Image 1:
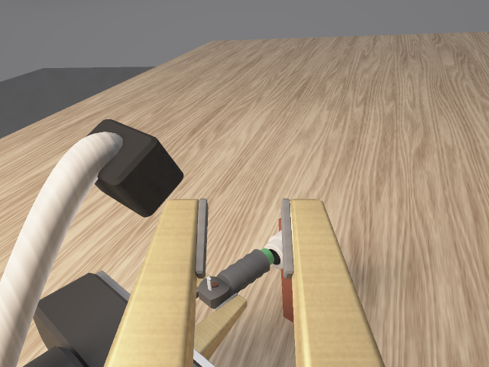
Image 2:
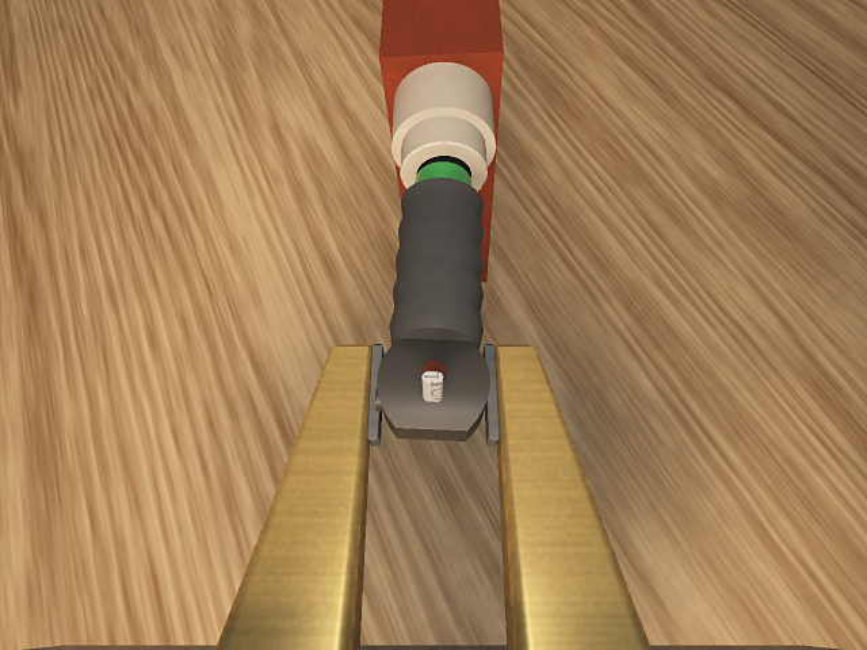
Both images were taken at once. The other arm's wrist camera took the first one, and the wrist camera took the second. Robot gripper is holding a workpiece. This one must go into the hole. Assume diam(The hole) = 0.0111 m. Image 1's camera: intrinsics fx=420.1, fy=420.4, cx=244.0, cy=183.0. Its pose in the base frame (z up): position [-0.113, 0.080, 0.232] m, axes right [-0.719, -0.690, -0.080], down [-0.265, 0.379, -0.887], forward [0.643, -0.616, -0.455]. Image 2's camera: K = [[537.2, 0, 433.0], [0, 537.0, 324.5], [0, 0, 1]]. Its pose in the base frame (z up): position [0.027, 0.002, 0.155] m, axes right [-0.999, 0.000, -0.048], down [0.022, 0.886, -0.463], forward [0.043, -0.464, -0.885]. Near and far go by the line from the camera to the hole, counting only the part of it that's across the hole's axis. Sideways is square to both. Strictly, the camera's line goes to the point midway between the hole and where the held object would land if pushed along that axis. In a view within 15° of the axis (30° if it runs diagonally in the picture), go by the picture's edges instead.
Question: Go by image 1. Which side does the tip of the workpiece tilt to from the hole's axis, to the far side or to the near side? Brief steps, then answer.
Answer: Tip at x=267, y=255
30 mm back along its center line: x=231, y=281
If it were straight, that would be at x=232, y=281
The difference has a component of 1.0 px to the far side
At about 0.89 px/mm, that's 1.0 / 0.89 = 1.1 mm
Its back end leans asin(1.1 / 30) = 2° that way, so its tip points to the near side
Answer: near side
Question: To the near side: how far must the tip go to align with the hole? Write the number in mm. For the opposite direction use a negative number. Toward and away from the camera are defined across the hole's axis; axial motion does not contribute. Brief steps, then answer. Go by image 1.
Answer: Image 1: tip at x=267, y=255, hole at x=273, y=257
Image 2: tip at x=443, y=181, hole at x=443, y=176
Let g be the gap along the axis, d the offset away from image 1's camera, and s the offset downward in image 1
s ≈ -2.6 mm
In image 1 it looks 2.3 mm out along the axis: 0.81 g + 0.59 d = 2.3
In image 2 it looks -0.1 mm across the axis (right is positive): -0.65 d + 0.76 s = -0.1
Solving: g = 4.9 mm, d = -2.9 mm
Answer: -2.9
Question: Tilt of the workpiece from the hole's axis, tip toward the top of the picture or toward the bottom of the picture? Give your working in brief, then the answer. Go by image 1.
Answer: Tip at x=267, y=255
30 mm back along its center line: x=231, y=281
If it were straight, that would be at x=232, y=281
The difference has a component of 1.5 px toward the top of the picture
At about 1.81 px/mm, that's 1.5 / 1.81 = 0.8 mm
Its back end leans asin(0.8 / 30) = 2° that way, so its tip points toward the bottom of the picture
Answer: down
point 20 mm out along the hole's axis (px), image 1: x=251, y=273
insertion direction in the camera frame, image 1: [0.69, -0.38, 0.62]
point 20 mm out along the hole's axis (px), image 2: x=444, y=258
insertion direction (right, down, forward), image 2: [0.00, -0.89, 0.46]
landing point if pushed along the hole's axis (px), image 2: x=443, y=161
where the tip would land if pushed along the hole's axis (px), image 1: x=273, y=251
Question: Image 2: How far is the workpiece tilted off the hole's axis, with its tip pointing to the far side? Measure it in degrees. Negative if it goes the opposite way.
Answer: -1
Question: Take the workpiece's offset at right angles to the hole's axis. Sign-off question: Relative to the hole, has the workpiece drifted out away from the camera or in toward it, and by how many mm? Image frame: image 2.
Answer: In toward the camera, 3.9 mm
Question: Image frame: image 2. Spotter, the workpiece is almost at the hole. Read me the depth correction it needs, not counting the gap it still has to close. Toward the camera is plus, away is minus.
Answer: -3.9 mm
